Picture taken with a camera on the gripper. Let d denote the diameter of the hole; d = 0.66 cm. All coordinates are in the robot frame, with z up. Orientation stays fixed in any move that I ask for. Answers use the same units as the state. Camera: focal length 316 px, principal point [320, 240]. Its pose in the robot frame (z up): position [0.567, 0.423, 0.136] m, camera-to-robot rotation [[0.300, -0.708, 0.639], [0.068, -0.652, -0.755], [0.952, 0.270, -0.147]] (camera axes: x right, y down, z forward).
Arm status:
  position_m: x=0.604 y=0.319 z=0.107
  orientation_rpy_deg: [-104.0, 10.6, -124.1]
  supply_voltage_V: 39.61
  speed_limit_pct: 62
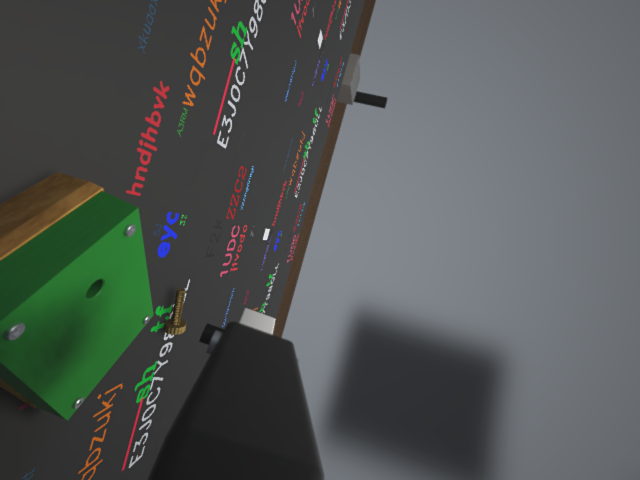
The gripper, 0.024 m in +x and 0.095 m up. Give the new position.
x=0.628 y=0.319 z=0.202
